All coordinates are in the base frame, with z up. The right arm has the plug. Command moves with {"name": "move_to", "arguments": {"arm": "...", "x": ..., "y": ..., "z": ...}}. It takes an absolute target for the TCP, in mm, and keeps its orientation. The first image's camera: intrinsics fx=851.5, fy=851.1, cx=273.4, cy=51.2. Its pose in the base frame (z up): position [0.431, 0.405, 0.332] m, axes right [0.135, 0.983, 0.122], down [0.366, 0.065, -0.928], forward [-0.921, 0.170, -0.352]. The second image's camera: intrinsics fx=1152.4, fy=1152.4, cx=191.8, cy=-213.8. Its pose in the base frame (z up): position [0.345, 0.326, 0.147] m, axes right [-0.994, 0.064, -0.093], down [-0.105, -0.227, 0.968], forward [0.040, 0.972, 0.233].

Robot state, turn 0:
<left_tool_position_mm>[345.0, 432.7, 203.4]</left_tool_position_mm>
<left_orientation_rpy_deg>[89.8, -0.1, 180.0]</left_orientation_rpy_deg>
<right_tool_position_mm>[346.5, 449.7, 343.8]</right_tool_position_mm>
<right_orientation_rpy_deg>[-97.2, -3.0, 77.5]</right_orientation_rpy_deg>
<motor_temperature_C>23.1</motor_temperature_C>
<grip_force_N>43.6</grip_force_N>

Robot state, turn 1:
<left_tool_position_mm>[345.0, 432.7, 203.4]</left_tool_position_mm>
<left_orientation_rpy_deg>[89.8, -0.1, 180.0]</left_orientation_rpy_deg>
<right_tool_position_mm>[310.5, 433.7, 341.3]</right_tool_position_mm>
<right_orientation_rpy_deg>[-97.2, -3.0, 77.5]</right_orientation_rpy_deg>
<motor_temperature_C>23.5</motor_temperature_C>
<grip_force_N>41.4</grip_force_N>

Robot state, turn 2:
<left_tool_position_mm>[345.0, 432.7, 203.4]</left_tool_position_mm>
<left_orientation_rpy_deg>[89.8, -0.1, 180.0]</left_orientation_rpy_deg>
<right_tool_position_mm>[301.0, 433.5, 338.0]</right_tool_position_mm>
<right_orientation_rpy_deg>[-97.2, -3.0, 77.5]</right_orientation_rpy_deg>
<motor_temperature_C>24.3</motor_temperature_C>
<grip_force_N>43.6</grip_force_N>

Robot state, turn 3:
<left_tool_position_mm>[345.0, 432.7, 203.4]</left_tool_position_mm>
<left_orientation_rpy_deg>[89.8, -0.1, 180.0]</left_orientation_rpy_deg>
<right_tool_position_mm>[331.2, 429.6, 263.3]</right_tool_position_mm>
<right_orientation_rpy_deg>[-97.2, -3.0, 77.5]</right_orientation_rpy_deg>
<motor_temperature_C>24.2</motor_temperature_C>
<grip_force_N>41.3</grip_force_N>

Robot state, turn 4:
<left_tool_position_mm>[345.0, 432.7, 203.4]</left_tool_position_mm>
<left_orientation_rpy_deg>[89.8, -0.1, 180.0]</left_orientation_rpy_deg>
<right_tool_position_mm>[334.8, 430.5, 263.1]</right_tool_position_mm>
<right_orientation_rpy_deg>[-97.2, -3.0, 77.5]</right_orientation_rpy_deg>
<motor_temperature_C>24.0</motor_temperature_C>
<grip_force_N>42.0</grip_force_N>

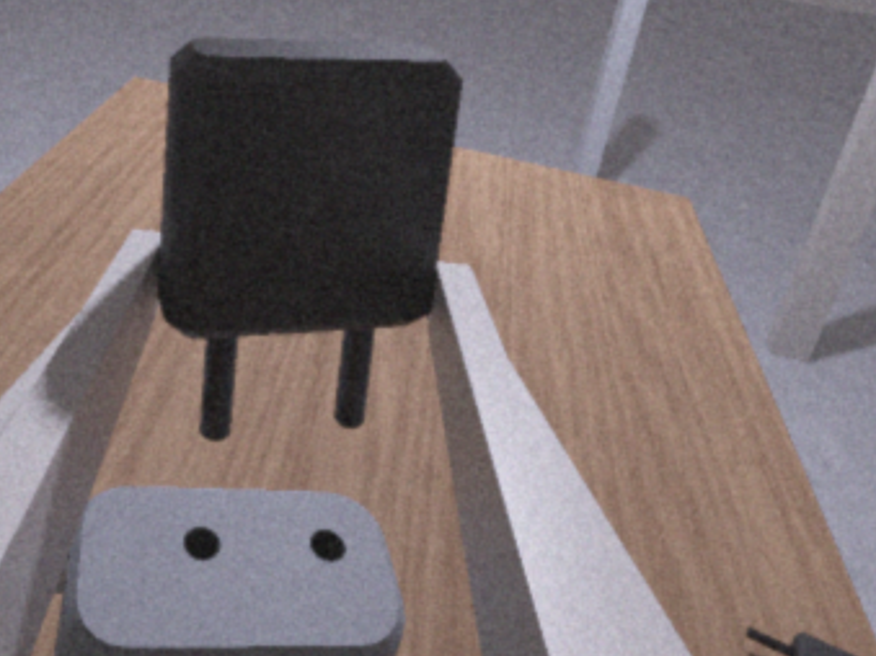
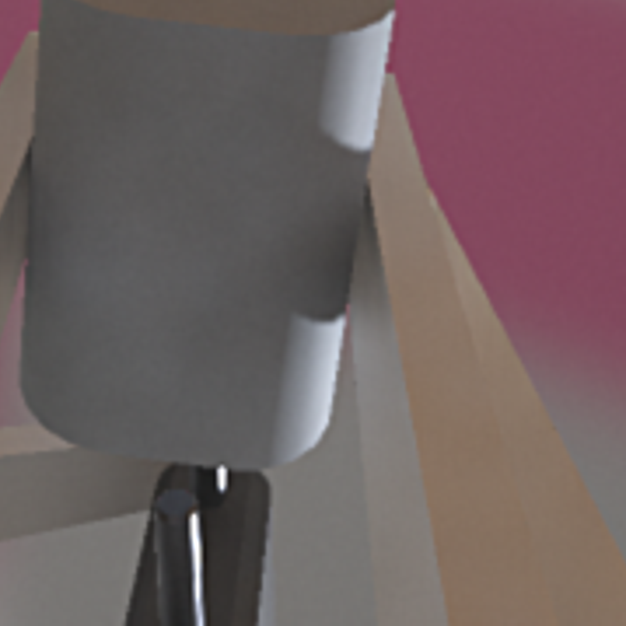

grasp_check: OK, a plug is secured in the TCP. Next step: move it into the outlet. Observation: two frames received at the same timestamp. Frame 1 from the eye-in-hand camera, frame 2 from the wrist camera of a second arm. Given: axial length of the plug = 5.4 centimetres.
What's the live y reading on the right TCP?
430.5 mm

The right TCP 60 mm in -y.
{"name": "move_to", "arguments": {"arm": "right", "x": 334.8, "y": 370.5, "z": 263.1}}

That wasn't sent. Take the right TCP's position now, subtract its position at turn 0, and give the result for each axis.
[-11.7, -19.2, -80.7]

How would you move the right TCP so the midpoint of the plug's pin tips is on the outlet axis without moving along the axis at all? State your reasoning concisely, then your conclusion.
Now at [334.8, 430.5, 263.1]
Move by [-0.5, 1.9, -0.1]
x: 334.8 - 0.5 = 334.3
y: 430.5 + 1.9 = 432.4
z: 263.1 - 0.1 = 263.0
Final answer: {"name": "move_to", "arguments": {"arm": "right", "x": 334.3, "y": 432.4, "z": 263.0}}
